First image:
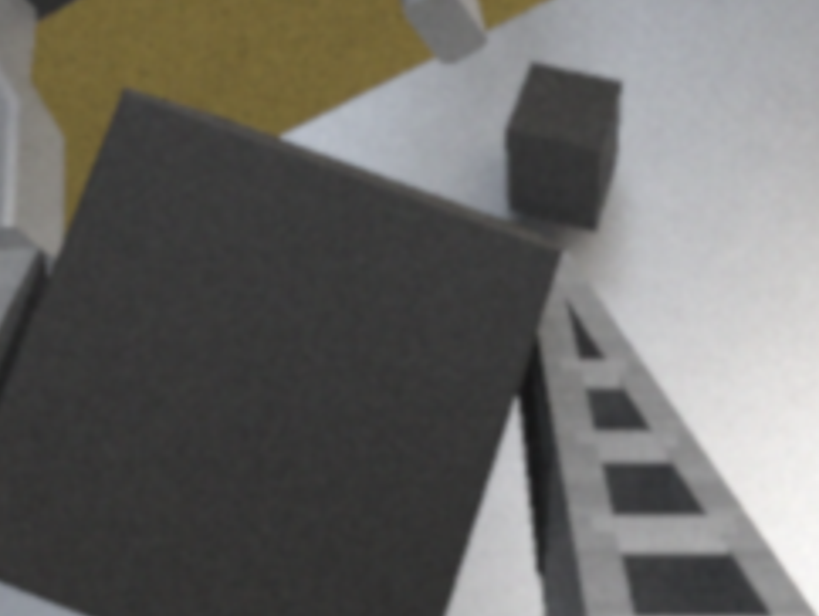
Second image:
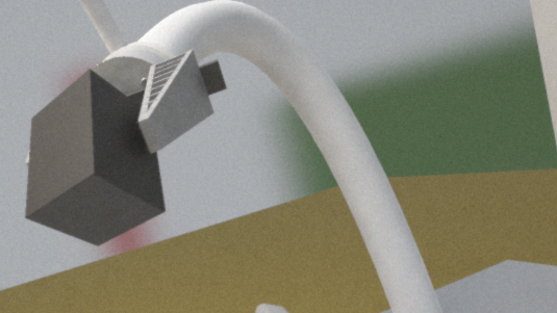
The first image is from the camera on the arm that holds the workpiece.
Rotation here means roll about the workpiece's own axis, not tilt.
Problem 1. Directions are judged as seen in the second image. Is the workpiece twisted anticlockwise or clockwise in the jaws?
Anticlockwise

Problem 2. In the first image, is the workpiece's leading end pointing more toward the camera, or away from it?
Away

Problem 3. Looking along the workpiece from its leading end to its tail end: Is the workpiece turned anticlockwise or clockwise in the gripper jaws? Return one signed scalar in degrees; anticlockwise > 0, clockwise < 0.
19.6

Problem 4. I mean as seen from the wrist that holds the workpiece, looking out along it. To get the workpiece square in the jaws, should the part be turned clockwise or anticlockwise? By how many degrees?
19.6 degrees anticlockwise
